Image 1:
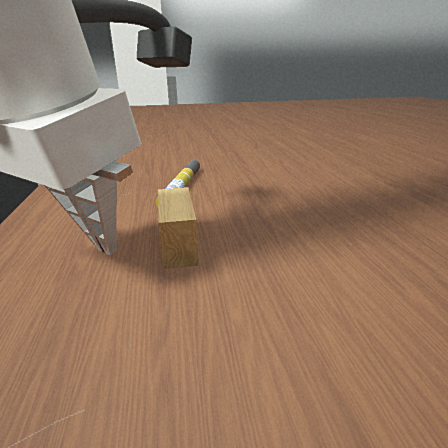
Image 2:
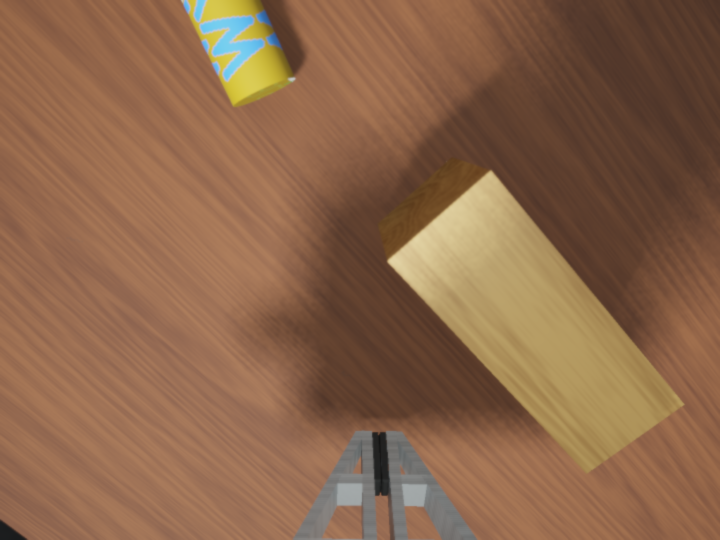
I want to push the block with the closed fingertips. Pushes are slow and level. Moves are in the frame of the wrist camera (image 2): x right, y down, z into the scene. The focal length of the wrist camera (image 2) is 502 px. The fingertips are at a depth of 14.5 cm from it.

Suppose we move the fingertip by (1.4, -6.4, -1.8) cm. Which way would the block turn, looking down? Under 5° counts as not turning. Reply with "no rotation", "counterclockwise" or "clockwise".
clockwise
